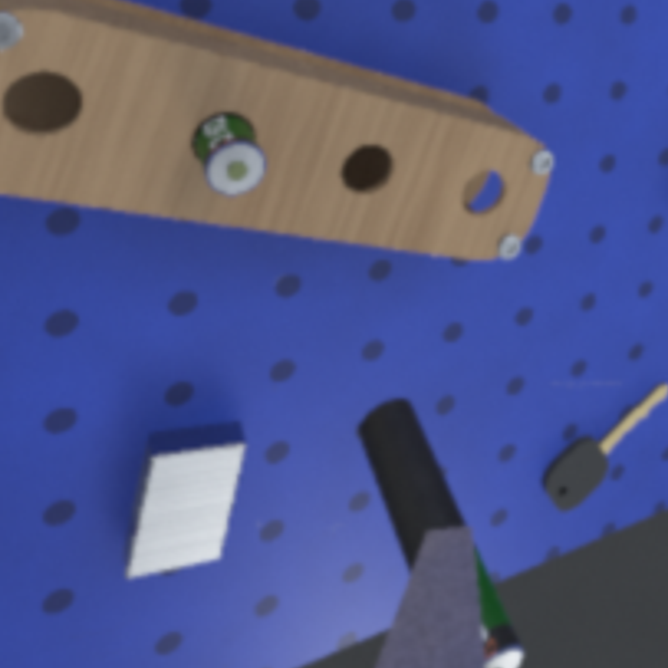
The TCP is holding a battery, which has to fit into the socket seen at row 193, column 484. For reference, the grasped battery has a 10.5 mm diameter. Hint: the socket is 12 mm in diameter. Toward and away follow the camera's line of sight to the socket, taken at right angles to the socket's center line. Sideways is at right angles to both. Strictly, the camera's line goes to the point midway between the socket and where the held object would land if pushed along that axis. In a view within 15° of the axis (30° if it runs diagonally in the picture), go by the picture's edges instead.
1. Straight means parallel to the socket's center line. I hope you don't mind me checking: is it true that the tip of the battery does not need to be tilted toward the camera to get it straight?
Yes
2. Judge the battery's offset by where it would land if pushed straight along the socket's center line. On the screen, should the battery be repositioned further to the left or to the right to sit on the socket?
It should be repositioned further to the right.
